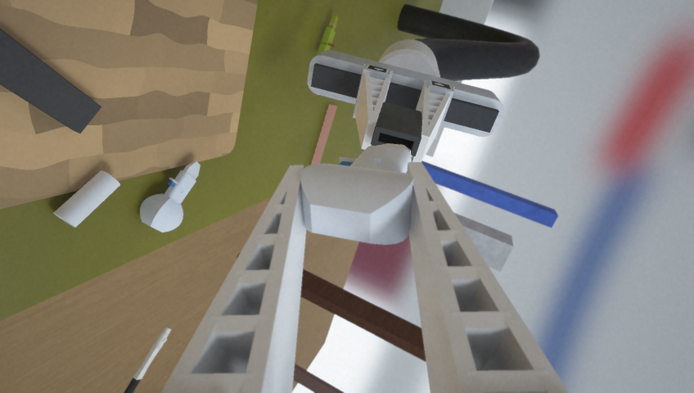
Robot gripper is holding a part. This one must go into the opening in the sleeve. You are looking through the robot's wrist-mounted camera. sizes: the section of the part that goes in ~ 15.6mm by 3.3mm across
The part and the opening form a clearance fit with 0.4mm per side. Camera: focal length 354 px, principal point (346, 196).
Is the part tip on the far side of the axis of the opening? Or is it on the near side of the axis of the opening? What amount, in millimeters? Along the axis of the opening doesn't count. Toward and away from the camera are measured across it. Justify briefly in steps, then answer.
Tip at (395, 145), opening at (395, 141)
Gap along the axis ≈ 20.8 mm
Pushed straight in, it lands at (398, 129)
Its miss has a component of 12.3 px to the near side
Scale that way ≈ 2.03 px/mm
Offset = 12.3 / 2.03 = 6.1 mm
Final answer: 6.1 mm to the near side
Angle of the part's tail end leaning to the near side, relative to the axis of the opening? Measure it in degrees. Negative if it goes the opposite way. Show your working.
Tip at (395, 145)
50 mm back along its center line: (357, 198)
If it were straight, that would be at (385, 207)
The difference has a component of 2.8 px to the near side
At about 2.88 px/mm, that's 2.8 / 2.88 = 1.0 mm
Its tail end leans asin(1.0 / 50) = 1° that way, so its tip points to the far side
Final answer: +1
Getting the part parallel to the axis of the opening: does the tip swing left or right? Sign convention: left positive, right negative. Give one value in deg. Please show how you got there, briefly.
Tip at (395, 145)
50 mm back along its center line: (357, 198)
If it were straight, that would be at (385, 207)
The difference has a component of 28.9 px left
At about 3.37 px/mm, that's 28.9 / 3.37 = 8.6 mm
Its tail end leans asin(8.6 / 50) = 10° that way, so its tip points right
Final answer: +10
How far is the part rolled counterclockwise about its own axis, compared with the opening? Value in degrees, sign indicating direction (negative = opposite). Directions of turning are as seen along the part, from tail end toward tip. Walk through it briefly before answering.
Across its tip, its midline runs from (388, 144) to (403, 146)
Matched to the opening, that would run from (388, 143) to (403, 148)
So it's rolled about 14° counterclockwise
Final answer: +14
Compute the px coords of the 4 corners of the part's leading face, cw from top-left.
(388, 143), (403, 144), (403, 148), (387, 146)
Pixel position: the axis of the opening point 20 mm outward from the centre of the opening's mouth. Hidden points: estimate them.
(392, 158)
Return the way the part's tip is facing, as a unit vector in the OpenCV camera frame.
[0.34, -0.43, 0.83]
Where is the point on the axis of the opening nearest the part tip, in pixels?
(392, 158)
